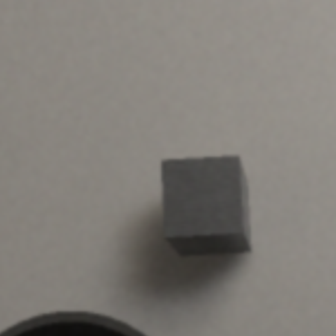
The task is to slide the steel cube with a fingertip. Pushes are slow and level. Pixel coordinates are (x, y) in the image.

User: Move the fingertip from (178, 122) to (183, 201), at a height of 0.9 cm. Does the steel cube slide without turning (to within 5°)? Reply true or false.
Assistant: false
